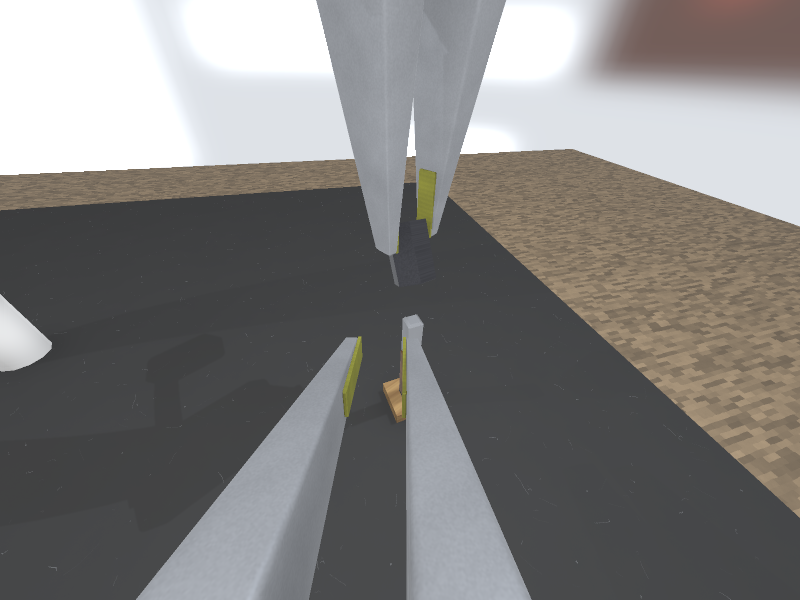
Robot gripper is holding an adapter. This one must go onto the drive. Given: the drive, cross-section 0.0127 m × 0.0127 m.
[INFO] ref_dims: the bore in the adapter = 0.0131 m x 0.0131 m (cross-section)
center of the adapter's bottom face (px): (415, 281)
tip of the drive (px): (413, 319)
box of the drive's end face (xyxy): [404, 313, 422, 325]
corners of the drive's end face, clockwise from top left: (404, 316), (416, 313), (422, 322), (409, 325)
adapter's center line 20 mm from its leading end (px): (409, 253)
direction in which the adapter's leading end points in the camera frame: [0.20, 0.96, 0.21]
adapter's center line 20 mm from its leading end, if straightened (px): (416, 257)
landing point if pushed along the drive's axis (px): (412, 317)
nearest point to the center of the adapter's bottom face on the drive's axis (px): (415, 283)
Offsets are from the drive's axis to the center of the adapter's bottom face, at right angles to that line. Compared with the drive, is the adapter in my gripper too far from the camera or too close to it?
It's too far from the camera.
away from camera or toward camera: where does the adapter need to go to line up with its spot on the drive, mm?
toward camera, 2.2 mm
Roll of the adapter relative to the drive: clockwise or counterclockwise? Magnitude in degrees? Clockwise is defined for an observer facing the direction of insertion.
22 degrees counterclockwise
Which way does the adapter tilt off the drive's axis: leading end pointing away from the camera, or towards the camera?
towards
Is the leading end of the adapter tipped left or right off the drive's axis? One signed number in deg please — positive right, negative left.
15
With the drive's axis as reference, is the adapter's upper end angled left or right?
left
